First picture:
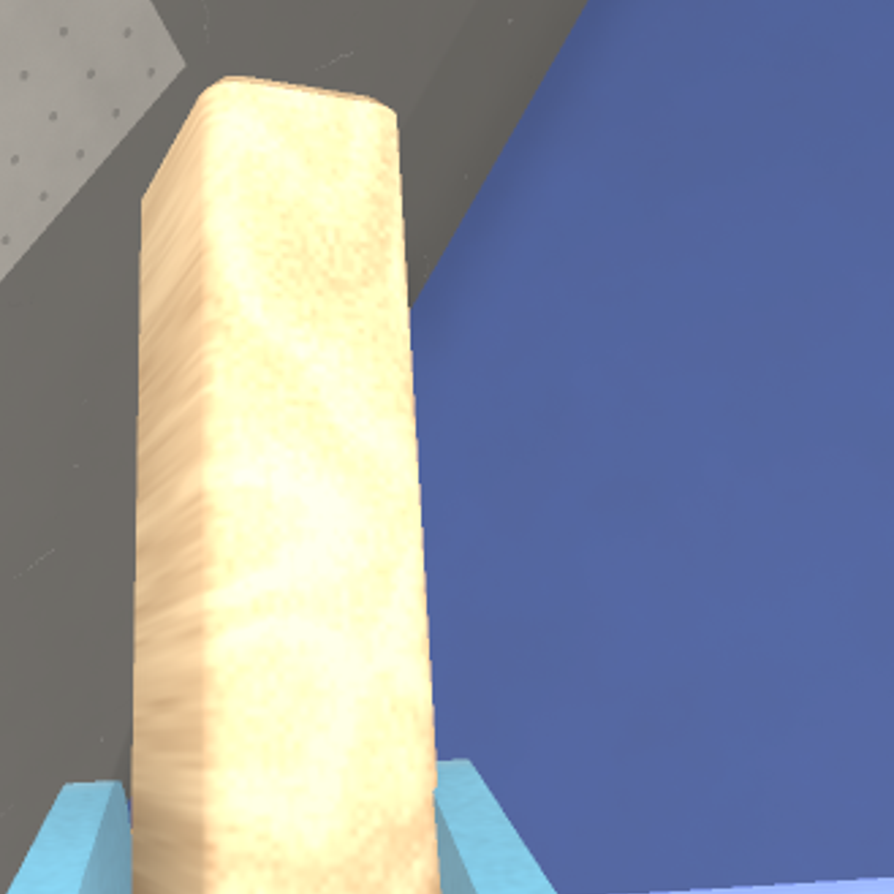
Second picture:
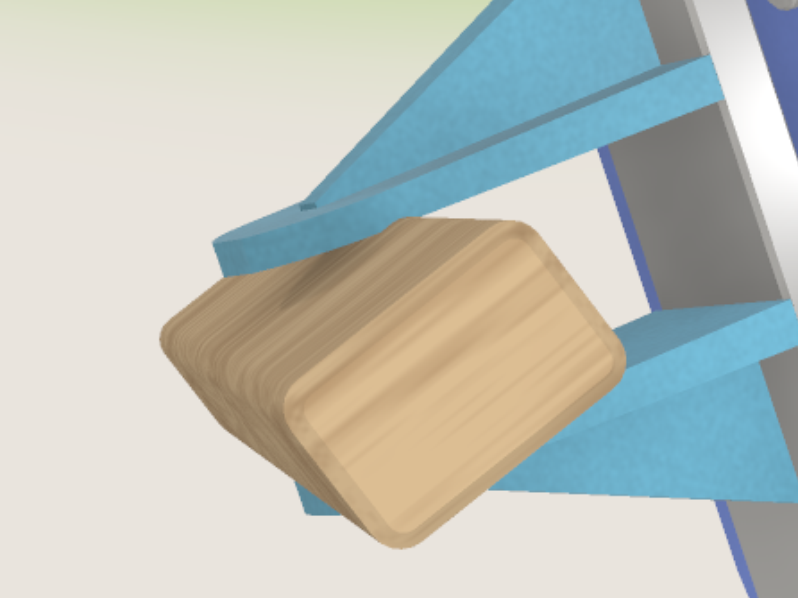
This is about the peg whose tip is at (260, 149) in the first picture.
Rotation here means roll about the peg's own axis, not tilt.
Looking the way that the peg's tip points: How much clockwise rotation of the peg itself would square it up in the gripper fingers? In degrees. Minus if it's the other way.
-19
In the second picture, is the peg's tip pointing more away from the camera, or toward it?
Toward
